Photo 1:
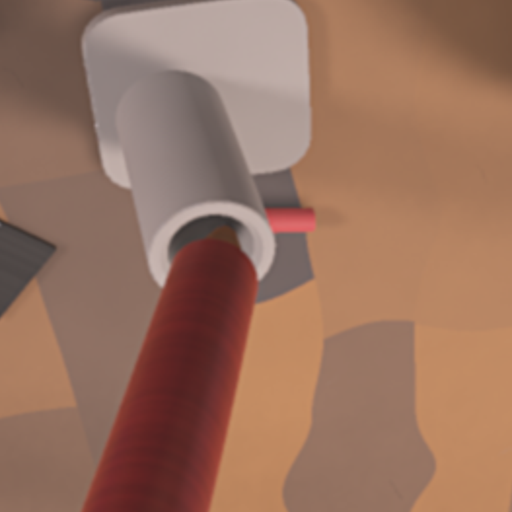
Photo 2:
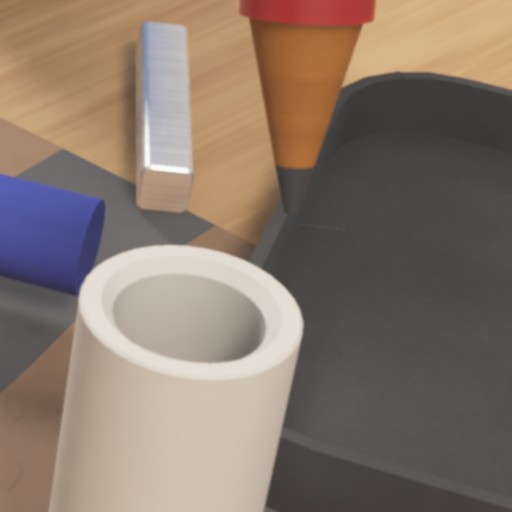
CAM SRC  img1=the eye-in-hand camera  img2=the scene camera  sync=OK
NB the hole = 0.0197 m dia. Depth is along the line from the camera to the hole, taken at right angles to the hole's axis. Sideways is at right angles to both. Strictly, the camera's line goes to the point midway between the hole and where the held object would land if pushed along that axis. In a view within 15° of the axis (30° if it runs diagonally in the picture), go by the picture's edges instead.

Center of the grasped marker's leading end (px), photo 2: (290, 213)
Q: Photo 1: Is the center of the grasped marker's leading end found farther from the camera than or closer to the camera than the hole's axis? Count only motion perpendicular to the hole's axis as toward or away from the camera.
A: Closer
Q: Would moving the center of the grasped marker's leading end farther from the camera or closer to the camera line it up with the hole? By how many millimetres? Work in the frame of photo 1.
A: 14 mm farther
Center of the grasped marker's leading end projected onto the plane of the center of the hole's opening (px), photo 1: (220, 198)
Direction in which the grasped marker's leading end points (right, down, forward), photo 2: [-0.03, 0.96, 0.27]
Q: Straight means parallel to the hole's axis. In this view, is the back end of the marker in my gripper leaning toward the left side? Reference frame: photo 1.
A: Yes
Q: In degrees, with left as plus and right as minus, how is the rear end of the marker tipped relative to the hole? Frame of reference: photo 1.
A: +14°
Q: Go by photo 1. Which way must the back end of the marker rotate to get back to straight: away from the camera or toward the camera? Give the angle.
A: Away from the camera, 17°
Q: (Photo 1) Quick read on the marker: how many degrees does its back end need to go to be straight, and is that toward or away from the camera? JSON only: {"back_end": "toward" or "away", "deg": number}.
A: {"back_end": "away", "deg": 17}
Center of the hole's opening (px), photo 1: (212, 254)
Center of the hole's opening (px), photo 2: (191, 307)
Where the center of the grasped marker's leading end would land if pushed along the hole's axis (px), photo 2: (278, 272)
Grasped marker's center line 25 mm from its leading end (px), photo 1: (213, 279)
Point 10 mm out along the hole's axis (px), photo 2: (203, 243)
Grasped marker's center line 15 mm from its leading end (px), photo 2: (299, 96)
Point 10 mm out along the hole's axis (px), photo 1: (220, 283)
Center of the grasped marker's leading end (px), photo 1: (228, 224)
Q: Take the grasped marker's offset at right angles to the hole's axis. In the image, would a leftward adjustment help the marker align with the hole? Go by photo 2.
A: Yes
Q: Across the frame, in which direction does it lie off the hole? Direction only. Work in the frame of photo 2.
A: right
